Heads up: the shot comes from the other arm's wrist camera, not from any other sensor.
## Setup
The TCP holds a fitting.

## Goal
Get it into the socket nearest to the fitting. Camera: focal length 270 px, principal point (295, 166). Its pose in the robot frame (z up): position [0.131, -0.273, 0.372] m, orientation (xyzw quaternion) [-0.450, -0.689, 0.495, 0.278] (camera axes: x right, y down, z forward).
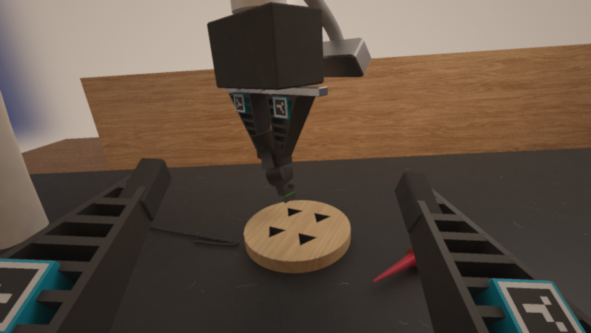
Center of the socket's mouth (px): (292, 211)
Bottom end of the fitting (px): (288, 200)
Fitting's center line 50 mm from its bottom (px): (272, 151)
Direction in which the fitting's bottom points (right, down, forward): [0.29, 0.93, 0.23]
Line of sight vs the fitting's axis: 70°
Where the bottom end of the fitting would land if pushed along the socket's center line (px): (289, 213)
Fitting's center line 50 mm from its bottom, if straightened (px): (284, 150)
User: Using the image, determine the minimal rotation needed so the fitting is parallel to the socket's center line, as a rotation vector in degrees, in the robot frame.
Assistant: [-15, 0, 0]
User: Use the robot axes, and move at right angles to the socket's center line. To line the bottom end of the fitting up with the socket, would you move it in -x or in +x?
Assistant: -x
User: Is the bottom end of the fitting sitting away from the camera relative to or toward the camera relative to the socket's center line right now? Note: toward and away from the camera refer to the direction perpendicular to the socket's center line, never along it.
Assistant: Toward
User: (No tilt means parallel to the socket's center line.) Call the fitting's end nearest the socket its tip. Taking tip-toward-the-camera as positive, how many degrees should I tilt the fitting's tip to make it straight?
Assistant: -7 degrees
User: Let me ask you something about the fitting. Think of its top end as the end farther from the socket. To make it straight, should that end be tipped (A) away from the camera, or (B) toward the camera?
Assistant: B
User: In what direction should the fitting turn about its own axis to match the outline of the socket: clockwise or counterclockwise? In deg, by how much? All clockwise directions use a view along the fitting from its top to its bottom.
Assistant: Unclear from this view: somewhere between 19° clockwise and 14° counterclockwise. A closer look or another angle would help.
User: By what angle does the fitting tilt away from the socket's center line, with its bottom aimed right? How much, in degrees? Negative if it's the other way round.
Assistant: +13
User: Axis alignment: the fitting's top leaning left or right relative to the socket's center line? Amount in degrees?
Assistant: Left, 13°
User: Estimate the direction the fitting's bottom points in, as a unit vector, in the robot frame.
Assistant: [0.00, 0.26, -0.97]
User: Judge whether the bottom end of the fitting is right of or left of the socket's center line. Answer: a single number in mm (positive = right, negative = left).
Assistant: -3.3
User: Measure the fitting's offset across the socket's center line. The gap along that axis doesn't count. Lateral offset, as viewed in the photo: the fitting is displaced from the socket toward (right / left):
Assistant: Left
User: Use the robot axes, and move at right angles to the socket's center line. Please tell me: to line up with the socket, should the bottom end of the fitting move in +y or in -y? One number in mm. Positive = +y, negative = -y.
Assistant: +1.3
